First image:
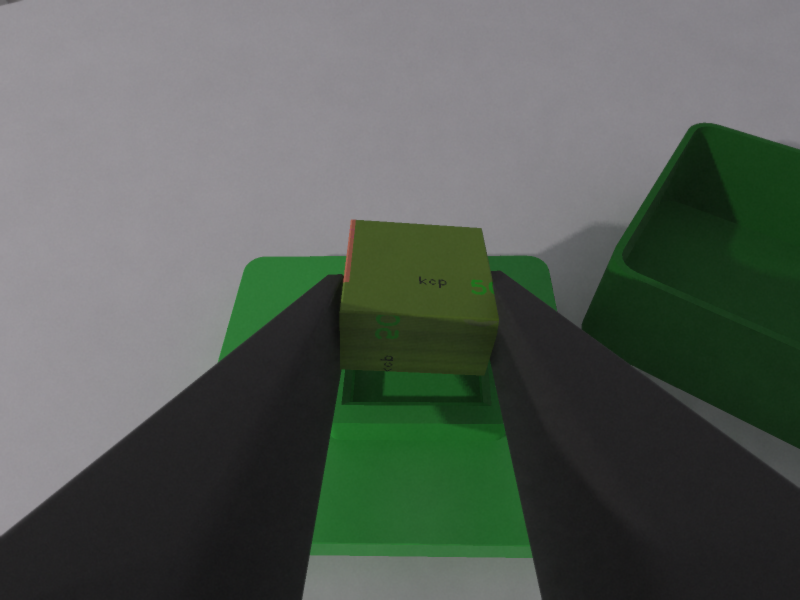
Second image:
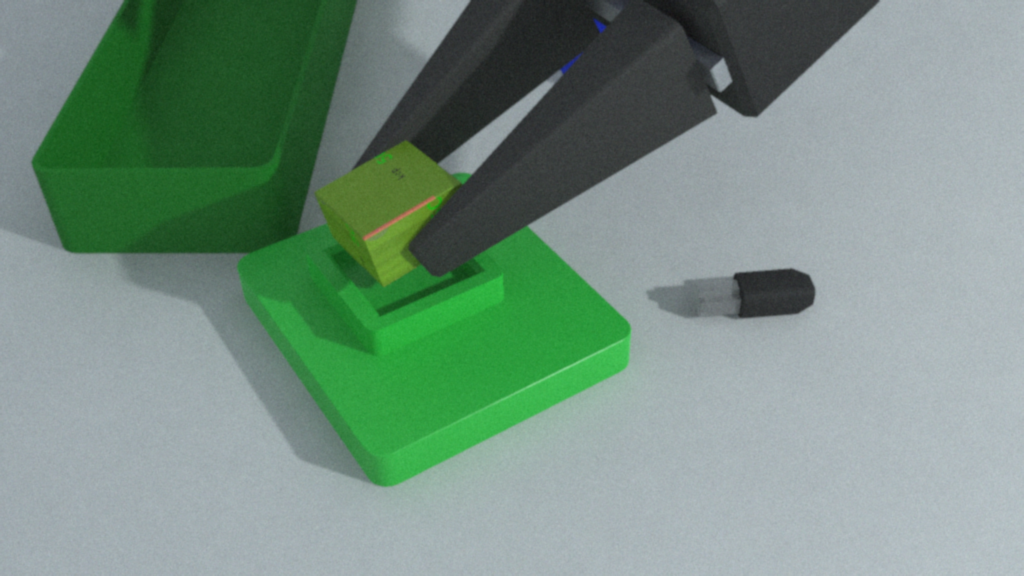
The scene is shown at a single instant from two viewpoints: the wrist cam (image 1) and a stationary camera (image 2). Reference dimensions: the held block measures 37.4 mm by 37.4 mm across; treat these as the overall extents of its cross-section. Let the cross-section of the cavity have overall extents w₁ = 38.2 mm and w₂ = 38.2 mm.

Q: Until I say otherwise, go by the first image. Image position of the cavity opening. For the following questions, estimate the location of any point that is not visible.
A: [416, 342]
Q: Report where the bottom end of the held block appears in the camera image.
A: [411, 322]
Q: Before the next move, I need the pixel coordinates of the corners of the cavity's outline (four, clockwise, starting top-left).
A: [359, 293], [475, 293], [483, 399], [349, 398]
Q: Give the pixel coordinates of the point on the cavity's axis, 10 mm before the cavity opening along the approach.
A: [416, 323]
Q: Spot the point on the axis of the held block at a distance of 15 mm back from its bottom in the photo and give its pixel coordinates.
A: [416, 282]
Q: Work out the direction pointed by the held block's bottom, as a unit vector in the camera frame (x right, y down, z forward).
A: [-0.09, 0.72, 0.69]
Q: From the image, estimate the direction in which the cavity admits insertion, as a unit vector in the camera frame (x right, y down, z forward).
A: [0.02, 0.60, 0.80]
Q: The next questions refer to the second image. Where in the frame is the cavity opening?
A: [402, 260]
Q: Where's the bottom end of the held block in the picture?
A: [404, 234]
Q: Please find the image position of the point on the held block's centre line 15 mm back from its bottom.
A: [391, 201]
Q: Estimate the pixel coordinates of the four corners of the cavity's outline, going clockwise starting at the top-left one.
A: [329, 250], [423, 213], [477, 269], [379, 312]
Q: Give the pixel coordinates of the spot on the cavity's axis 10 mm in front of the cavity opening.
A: [400, 238]
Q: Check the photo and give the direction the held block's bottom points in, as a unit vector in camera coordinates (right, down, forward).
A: [0.22, 0.73, 0.65]
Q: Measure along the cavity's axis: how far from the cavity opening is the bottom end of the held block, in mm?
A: 12.0 mm
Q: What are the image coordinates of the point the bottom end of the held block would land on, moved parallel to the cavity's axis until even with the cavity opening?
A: [406, 261]
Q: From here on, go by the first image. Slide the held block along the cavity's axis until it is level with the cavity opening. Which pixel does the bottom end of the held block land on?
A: [412, 344]
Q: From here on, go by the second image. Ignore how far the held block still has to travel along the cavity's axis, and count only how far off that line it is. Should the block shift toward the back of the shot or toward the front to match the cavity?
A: Toward the back
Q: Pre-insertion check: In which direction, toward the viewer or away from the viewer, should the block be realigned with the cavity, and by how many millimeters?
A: Away from the viewer, 0.9 mm
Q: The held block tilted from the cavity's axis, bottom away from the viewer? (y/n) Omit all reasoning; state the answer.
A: No
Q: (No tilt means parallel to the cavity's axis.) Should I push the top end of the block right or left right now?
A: Right
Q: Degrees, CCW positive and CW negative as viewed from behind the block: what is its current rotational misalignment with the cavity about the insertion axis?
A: 2°
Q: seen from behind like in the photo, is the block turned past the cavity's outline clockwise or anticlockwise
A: anticlockwise
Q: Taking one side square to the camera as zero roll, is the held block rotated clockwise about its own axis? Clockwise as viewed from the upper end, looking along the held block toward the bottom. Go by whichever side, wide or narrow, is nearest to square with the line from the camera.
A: No
